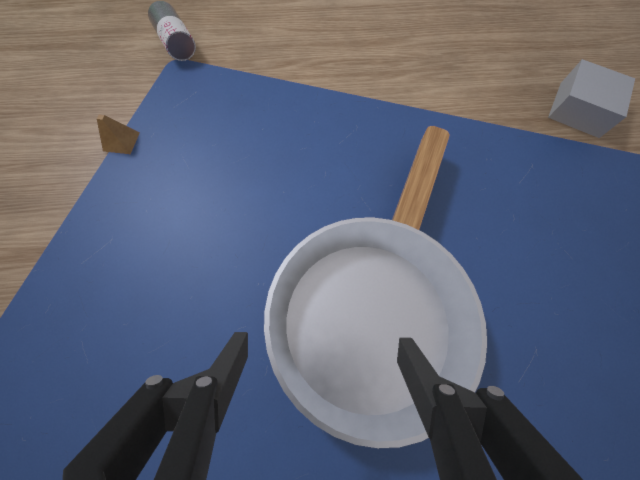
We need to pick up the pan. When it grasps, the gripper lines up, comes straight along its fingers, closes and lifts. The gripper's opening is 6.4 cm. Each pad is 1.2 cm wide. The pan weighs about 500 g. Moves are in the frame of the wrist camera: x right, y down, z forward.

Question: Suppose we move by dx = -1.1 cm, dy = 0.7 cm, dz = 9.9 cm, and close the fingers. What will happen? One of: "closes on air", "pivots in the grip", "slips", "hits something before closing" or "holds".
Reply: pivots in the grip
